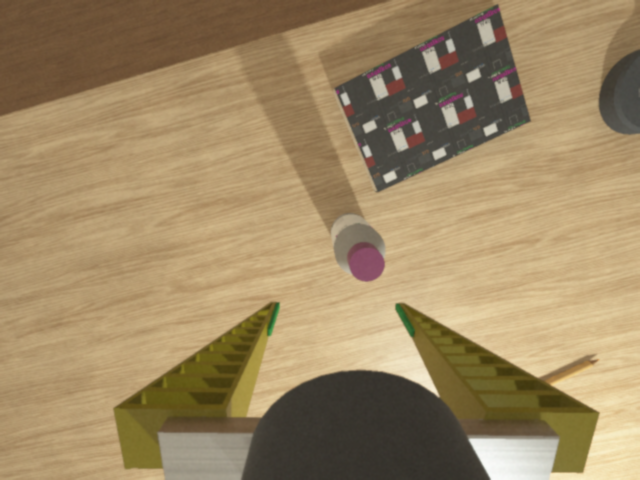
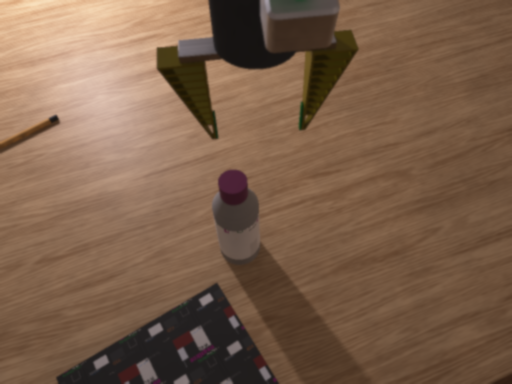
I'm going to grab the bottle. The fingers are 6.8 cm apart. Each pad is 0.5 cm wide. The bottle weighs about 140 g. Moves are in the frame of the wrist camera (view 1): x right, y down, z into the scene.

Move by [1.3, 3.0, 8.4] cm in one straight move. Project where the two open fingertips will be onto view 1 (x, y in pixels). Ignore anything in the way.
[308, 316] and [383, 317]

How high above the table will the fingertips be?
11.7 cm

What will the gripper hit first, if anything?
Nothing

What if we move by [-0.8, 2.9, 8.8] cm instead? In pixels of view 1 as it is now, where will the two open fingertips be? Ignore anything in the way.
[285, 314] and [359, 314]

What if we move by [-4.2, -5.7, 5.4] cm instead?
[236, 217] and [323, 217]

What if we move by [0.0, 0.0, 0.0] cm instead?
[280, 305] and [395, 305]

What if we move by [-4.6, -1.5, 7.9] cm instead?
[241, 266] and [318, 266]
